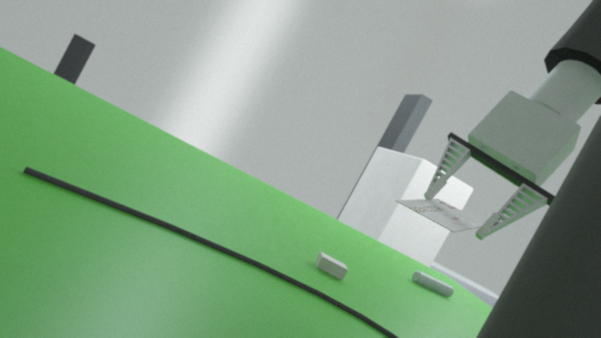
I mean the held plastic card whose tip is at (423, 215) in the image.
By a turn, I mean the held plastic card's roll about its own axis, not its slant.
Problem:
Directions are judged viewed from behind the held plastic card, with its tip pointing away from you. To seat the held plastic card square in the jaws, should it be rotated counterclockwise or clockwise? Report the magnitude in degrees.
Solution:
Counterclockwise, 9.8 degrees
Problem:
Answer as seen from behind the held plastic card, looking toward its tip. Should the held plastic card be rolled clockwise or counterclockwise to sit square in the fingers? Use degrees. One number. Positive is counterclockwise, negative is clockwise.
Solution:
9.8
